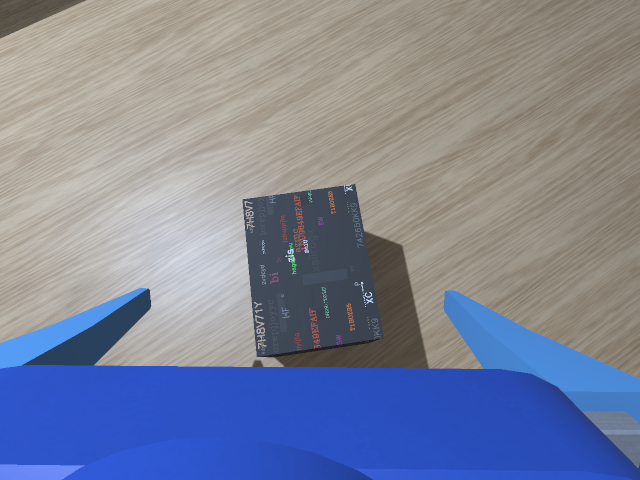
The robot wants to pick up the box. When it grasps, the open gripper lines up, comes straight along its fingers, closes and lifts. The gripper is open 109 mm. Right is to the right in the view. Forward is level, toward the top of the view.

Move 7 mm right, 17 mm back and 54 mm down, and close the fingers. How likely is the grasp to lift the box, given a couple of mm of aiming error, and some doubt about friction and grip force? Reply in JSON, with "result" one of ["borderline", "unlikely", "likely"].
{"result": "borderline"}

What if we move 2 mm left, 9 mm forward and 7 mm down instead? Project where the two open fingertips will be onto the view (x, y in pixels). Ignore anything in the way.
[154, 277] and [430, 278]

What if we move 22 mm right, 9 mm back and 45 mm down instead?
[235, 331] and [465, 332]

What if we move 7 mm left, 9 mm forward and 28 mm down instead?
[165, 288] and [408, 289]

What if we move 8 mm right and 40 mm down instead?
[202, 310] and [434, 312]
